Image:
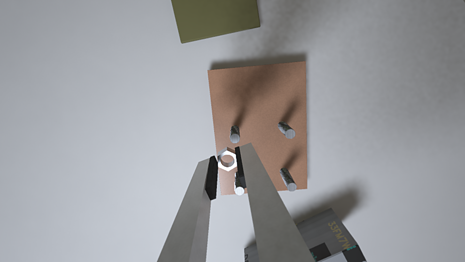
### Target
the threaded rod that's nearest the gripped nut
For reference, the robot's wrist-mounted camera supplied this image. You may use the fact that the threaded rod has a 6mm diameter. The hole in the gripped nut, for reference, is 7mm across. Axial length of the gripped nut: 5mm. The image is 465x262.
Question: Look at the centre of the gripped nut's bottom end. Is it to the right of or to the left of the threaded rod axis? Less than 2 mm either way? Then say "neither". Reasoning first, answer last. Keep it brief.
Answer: Leading end at (227, 156), threaded rod at (234, 138)
Gap along the axis ≈ 14.3 mm
Pushed straight on, it lands at (228, 147)
Its miss has a component of 5.8 px to the left
Scale that way ≈ 1.75 px/mm
Offset = 5.8 / 1.75 = 3.3 mm
Answer: Left
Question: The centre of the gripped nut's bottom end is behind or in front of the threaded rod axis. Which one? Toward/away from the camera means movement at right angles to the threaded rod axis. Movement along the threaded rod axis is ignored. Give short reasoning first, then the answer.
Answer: Leading end at (227, 156), threaded rod at (234, 138)
Gap along the axis ≈ 14.3 mm
Pushed straight on, it lands at (228, 147)
Its miss has a component of 9.7 px away from the viewer
Scale that way ≈ 1.68 px/mm
Offset = 9.7 / 1.68 = 5.8 mm
Answer: Behind
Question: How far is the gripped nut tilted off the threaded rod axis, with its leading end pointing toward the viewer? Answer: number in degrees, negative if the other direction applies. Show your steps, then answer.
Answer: If it were straight, the gripped nut would be seen about 20° from end-on
It's seen about 25° from end-on
Its tail end leans 25 - 20 = 5° away from the viewer, so its leading end points toward the viewer
Answer: 5
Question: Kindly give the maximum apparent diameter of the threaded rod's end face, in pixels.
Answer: 10 px
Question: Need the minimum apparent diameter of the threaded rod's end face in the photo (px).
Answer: 10 px
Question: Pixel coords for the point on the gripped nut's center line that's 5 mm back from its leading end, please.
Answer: (227, 160)
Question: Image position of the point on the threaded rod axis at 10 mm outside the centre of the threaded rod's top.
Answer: (234, 143)
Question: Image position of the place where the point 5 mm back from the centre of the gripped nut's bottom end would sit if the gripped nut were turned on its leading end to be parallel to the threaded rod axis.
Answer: (227, 160)
